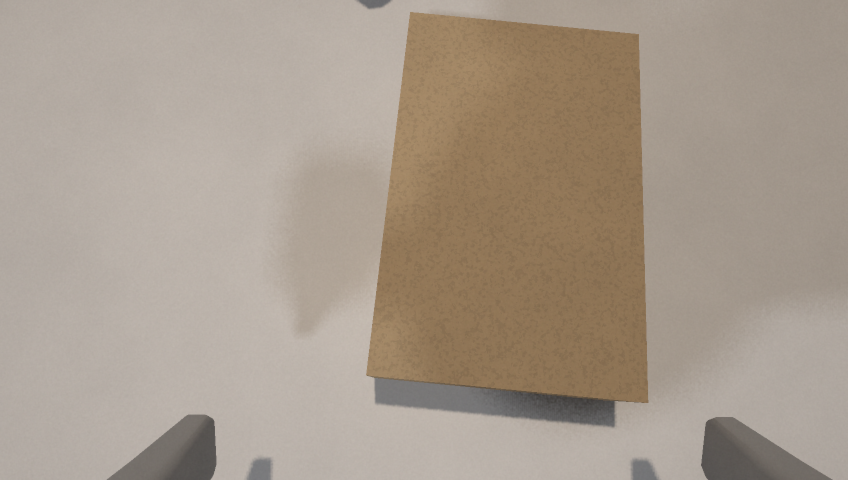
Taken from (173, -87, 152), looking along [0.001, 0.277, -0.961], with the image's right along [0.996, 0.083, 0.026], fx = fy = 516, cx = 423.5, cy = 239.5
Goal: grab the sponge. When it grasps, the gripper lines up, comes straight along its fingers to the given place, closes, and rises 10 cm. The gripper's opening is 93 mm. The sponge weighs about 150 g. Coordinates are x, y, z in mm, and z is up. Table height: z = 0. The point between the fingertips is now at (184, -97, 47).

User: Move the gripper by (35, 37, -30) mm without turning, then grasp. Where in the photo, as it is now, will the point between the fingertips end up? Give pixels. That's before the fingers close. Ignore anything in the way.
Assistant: (593, 295)

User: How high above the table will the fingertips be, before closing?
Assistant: 18 mm

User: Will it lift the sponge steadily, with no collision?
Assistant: No

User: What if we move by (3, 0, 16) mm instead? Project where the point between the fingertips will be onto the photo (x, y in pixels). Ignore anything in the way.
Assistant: (488, 455)

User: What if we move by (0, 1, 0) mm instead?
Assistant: (462, 439)
